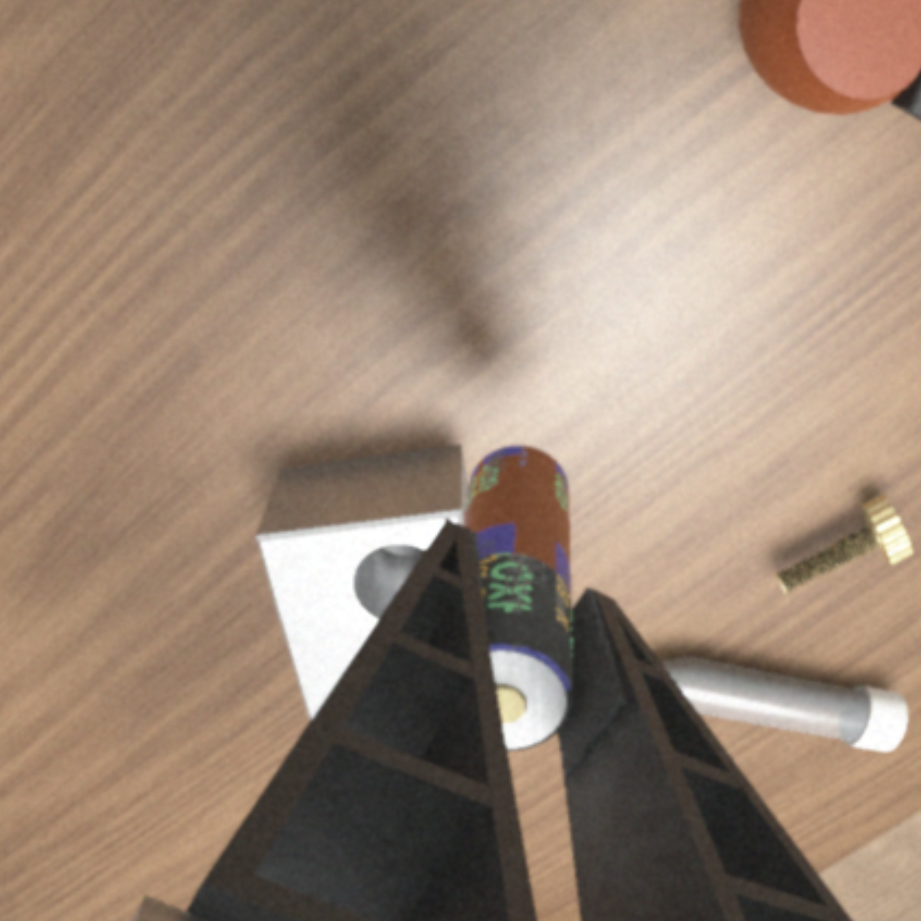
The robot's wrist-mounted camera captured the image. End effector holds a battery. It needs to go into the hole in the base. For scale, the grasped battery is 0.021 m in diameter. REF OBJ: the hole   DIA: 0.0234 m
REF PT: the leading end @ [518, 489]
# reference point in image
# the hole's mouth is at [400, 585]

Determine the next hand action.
Tilt the battery's tail end 4.5° to the right, pivoting on its leading end. Move the battery 26 mm to the left and 34 mm further from the camera. Then guide it straight in.
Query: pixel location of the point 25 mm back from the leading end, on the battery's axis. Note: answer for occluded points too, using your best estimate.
[514, 550]
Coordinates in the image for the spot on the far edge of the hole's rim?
[401, 625]
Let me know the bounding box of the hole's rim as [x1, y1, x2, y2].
[352, 543, 449, 625]
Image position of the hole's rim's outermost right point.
[449, 586]
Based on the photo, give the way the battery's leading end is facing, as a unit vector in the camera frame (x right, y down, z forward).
[0.04, -0.42, 0.91]
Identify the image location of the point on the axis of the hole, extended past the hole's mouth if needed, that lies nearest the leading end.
[397, 623]
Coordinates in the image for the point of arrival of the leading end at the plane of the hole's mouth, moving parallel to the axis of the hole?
[515, 456]
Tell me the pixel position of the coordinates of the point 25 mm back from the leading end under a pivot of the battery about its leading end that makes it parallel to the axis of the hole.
[525, 550]
